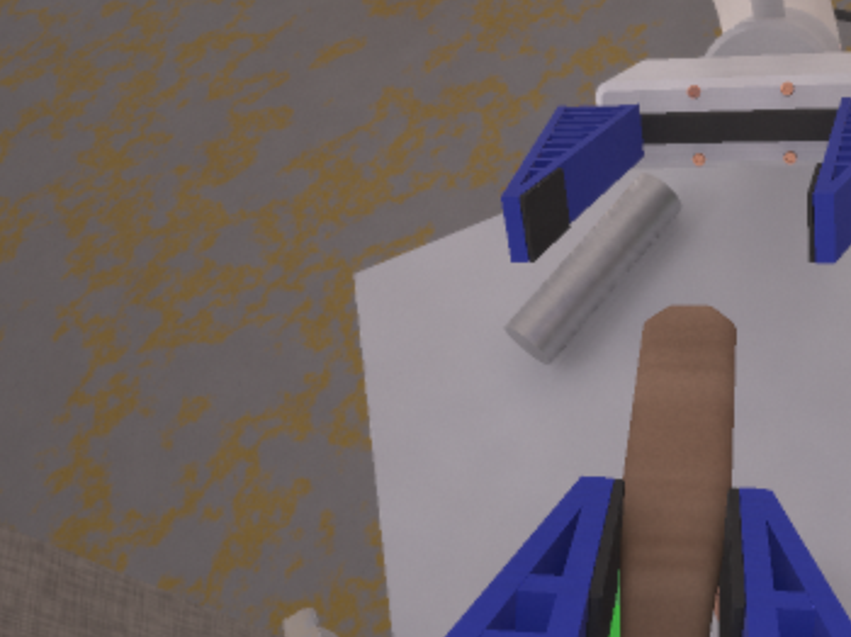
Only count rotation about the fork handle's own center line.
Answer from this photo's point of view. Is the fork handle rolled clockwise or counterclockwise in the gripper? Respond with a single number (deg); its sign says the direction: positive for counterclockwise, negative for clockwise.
5.7
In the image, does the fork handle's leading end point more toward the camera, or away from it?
away
